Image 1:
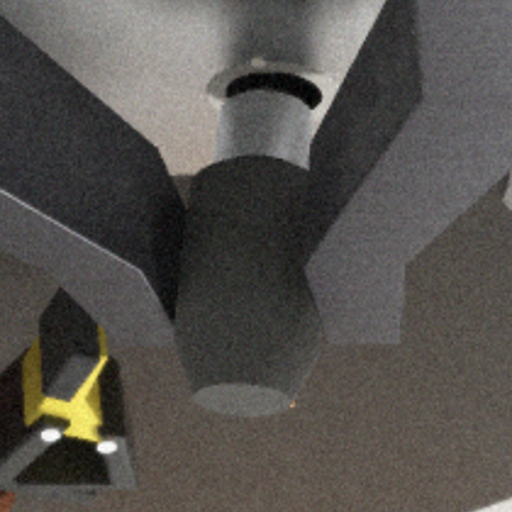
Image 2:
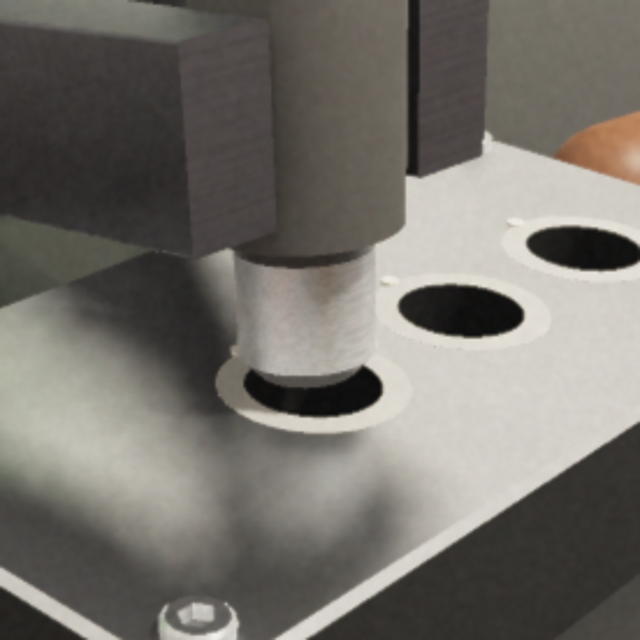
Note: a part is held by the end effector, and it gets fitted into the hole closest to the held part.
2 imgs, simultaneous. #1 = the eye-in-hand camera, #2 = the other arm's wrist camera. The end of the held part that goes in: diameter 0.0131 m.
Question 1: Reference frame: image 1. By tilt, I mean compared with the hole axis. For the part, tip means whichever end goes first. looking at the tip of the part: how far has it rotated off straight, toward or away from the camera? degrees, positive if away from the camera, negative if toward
+6°
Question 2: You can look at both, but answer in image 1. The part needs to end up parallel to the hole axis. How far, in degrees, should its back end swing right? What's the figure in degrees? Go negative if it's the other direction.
1
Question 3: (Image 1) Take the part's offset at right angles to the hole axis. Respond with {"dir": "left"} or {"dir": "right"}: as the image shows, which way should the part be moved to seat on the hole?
{"dir": "right"}
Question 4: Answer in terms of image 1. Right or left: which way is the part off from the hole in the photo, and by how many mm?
Left, 1 mm
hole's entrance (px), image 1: (273, 94)
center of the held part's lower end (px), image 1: (267, 105)
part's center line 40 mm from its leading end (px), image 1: (244, 377)
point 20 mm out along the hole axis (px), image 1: (265, 228)
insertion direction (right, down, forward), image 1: [-0.02, -0.96, 0.26]
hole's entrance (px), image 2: (313, 384)
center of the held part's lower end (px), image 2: (307, 369)
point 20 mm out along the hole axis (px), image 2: (326, 180)
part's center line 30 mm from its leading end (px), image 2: (298, 35)
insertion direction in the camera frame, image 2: [-0.03, 0.78, 0.63]
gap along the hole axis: 2 mm
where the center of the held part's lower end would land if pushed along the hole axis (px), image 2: (306, 386)
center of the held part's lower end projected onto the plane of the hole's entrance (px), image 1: (268, 94)
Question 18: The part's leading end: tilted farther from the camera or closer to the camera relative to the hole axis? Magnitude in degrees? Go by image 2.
closer, 4°
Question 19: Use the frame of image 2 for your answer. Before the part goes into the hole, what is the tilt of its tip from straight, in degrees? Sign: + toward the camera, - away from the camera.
+4°
